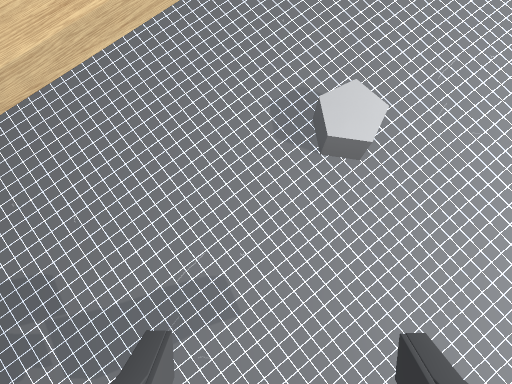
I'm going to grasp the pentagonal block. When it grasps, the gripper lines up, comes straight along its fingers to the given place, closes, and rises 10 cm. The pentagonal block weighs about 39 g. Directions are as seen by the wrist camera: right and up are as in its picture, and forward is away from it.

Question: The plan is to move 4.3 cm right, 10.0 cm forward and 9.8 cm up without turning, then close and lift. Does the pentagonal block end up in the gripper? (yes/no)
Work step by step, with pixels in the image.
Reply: Open fingertips: (269, 146) and (407, 146)
Their height above the table: 1.3 cm
Way in: clear.
The fingers overlap it by 1.9 cm from their tips.
Width at the pads: 3.4 cm
Once gripped, the pads press on it about 20° from head-on.
Weight: about 39 g
Center of mass: (347, 122)
The pads can hold that.
Answer: yes

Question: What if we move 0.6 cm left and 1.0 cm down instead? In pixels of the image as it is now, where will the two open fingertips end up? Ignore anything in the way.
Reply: (159, 377) and (382, 379)

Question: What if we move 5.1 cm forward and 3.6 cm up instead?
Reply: (193, 247) and (362, 249)
